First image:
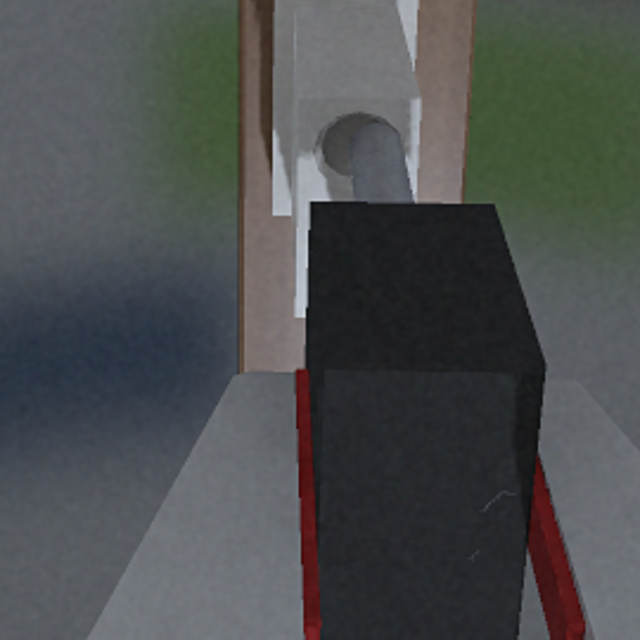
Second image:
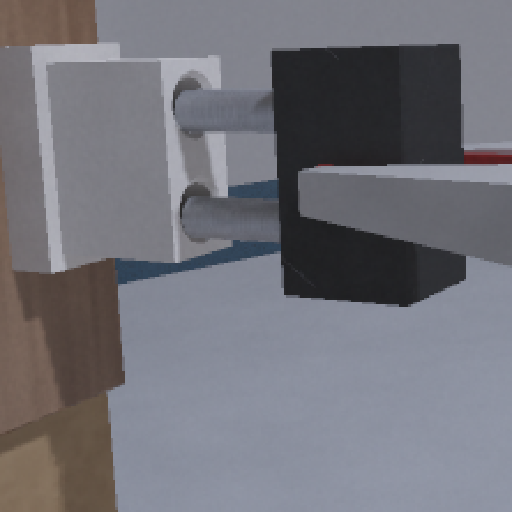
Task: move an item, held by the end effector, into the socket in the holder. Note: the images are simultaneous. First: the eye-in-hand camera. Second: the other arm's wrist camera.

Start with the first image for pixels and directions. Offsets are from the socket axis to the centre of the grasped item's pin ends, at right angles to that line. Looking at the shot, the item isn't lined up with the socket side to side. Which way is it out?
Right
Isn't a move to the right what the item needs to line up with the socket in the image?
No
